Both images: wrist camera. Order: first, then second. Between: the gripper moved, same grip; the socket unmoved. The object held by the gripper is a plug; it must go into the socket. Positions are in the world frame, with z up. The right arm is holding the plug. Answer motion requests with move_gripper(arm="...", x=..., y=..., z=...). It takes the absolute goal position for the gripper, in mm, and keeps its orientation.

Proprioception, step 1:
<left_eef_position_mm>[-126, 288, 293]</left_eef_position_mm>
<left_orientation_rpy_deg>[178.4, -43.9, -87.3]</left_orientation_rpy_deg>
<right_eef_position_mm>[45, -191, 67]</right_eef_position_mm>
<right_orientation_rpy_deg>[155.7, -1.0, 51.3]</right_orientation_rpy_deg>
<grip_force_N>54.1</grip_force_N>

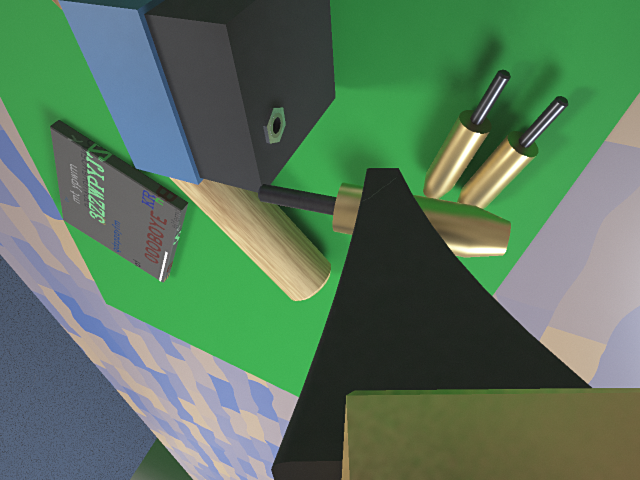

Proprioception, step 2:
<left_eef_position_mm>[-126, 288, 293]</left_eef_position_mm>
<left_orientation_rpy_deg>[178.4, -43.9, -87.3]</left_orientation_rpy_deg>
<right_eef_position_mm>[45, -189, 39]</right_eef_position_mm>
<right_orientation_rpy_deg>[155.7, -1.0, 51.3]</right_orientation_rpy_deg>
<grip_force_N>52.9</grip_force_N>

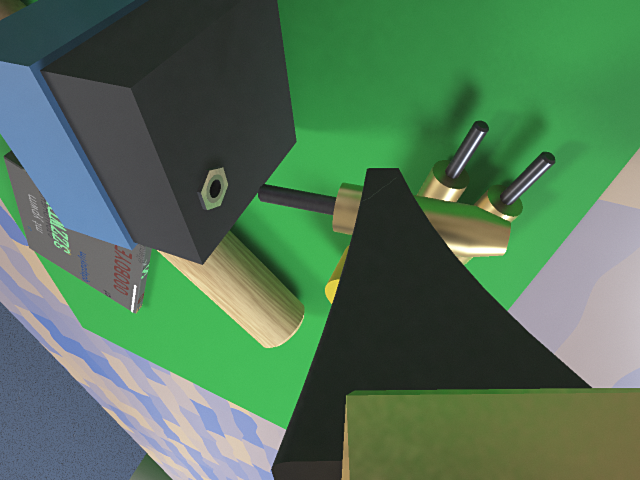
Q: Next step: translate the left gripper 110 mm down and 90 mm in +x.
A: move_gripper(arm="left", x=-36, y=288, z=183)
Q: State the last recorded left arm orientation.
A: [178.4, -43.9, -87.3]
